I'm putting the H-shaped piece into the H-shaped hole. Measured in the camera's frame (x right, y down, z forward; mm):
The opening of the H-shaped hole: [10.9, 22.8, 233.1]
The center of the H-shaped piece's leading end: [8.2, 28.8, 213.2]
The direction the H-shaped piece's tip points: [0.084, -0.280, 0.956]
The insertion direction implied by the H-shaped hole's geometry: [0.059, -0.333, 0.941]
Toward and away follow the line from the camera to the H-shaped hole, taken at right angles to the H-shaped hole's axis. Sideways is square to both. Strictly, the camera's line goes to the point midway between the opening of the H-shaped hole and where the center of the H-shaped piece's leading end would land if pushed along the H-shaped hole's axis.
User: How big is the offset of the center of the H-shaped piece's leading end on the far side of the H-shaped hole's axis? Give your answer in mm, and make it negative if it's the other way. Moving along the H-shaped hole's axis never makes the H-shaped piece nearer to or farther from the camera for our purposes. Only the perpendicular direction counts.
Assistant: -1.0
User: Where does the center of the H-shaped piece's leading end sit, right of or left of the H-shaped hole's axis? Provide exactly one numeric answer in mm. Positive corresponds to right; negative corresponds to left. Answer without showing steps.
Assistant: -1.5
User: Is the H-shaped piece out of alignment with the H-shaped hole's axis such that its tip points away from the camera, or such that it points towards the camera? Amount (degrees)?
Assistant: 3° away
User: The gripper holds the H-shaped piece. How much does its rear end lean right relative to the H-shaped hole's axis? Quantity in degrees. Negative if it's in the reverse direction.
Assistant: -2
